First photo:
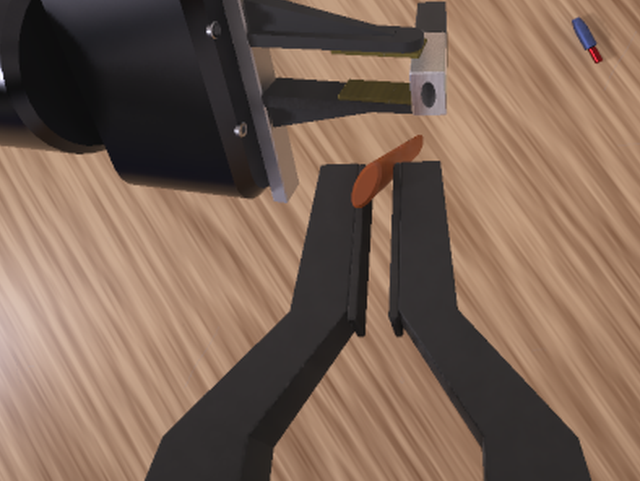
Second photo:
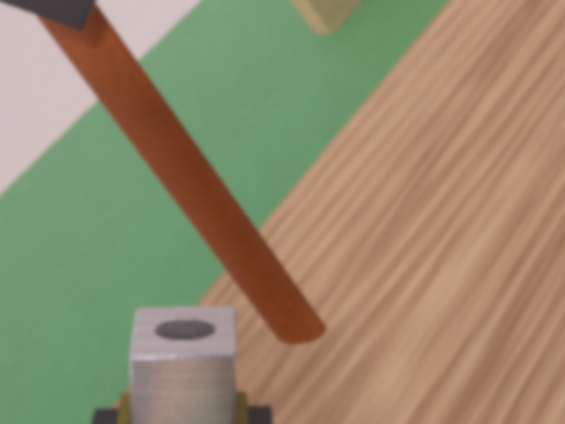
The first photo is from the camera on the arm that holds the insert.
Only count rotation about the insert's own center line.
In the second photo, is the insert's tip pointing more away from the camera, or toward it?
Away
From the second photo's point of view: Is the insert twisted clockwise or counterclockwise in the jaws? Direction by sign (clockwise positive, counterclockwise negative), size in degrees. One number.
29
